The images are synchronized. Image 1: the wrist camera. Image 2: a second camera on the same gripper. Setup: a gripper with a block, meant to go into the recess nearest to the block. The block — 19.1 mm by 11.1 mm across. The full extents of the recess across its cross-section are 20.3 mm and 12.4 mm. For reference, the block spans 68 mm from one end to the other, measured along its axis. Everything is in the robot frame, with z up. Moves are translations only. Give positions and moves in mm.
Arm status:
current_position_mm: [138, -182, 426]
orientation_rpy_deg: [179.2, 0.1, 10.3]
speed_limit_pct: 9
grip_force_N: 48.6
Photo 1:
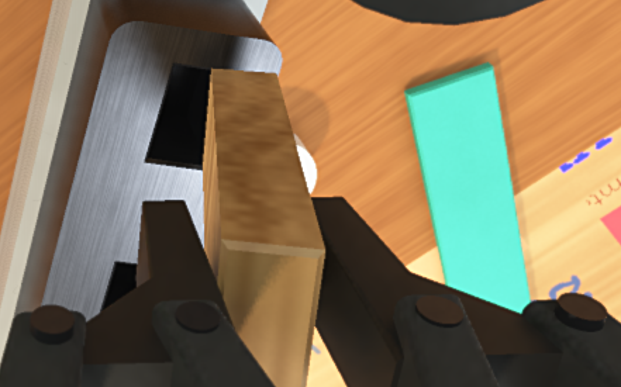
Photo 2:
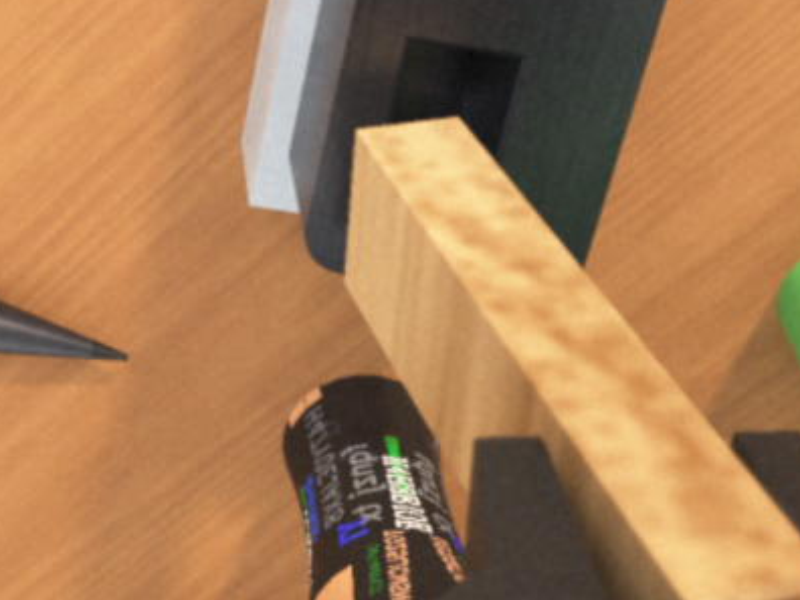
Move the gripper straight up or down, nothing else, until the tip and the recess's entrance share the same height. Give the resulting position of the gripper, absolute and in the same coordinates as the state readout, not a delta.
[138, -182, 419]
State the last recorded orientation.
[179.2, 0.1, 10.3]
